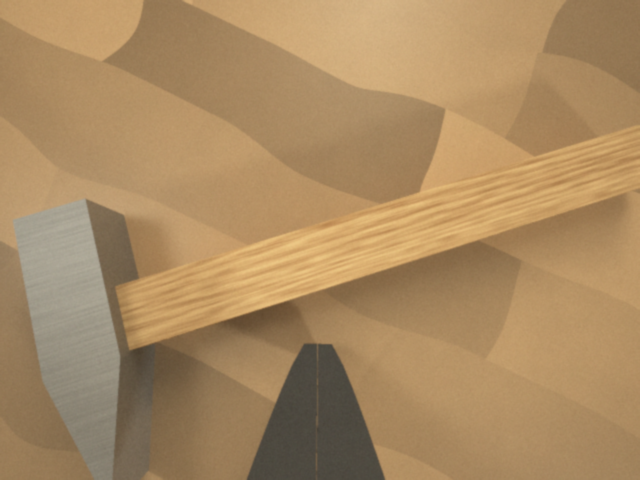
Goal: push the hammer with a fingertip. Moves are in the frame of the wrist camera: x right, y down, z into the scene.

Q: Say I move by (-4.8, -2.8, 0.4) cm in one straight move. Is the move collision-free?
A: No.

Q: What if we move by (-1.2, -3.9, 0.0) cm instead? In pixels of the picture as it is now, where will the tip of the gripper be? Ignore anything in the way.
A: (285, 244)

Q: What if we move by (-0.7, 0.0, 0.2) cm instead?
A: (297, 350)

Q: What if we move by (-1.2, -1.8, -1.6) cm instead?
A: (279, 312)
